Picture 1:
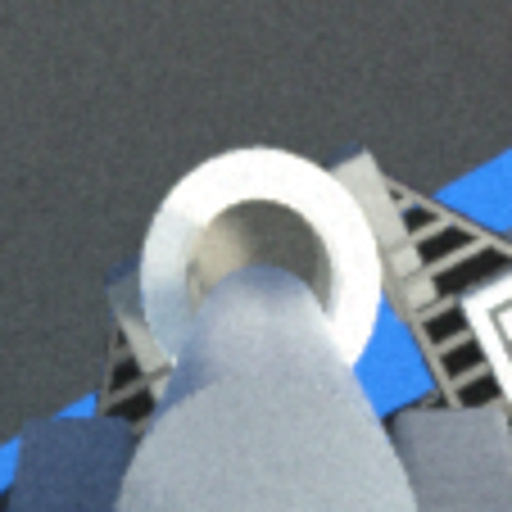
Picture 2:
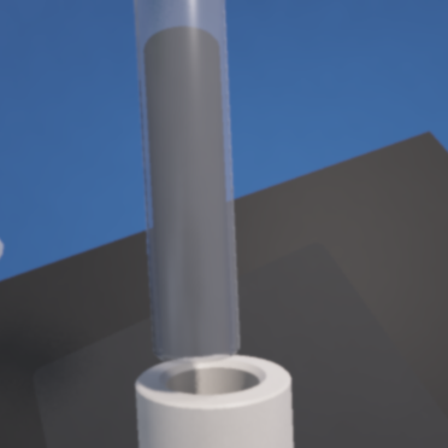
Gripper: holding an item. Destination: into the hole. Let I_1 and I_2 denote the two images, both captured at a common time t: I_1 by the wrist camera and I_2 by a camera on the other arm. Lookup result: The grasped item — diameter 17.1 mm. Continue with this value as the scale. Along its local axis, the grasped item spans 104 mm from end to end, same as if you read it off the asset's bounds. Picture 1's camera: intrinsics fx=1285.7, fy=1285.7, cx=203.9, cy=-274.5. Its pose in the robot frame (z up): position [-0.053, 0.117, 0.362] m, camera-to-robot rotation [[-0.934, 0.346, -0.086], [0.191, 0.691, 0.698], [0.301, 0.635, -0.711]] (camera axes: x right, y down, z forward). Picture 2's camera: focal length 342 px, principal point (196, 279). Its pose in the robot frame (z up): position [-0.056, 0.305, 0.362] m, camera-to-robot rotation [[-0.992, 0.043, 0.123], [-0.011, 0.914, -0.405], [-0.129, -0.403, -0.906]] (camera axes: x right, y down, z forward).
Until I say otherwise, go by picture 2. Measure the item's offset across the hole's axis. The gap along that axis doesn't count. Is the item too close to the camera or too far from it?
Too close

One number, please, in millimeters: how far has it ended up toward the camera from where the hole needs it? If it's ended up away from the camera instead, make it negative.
+6.0 mm

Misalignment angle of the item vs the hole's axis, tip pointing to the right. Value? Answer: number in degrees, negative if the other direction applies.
0

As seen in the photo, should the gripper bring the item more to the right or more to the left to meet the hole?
It should bring it more to the right.

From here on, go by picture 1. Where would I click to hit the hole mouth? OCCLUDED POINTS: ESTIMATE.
(259, 276)

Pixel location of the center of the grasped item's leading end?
(260, 334)

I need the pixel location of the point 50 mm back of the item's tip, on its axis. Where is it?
(262, 394)

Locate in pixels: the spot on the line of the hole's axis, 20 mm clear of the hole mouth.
(259, 287)

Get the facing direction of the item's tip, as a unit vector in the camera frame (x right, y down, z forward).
[0.04, 0.33, 0.94]

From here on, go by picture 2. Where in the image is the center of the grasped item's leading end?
(196, 352)

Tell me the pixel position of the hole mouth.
(212, 374)

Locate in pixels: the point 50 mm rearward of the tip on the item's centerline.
(183, 95)

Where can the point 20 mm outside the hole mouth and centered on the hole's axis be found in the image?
(207, 282)

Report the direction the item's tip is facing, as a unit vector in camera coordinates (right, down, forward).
[0.05, 1.00, 0.04]

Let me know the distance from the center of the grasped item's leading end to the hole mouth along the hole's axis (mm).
6.5 mm

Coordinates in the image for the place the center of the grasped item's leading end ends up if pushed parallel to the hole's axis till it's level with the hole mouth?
(198, 385)

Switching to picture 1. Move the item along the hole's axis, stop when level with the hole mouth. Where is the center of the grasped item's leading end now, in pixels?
(260, 329)
